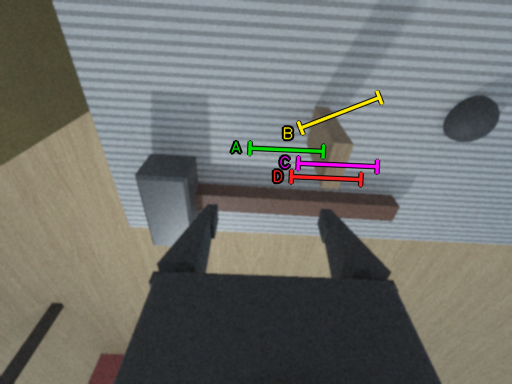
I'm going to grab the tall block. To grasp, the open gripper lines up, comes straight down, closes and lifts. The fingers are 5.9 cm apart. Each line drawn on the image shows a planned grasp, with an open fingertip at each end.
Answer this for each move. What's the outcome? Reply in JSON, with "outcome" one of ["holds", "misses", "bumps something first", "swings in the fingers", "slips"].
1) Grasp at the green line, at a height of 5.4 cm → {"outcome": "bumps something first"}
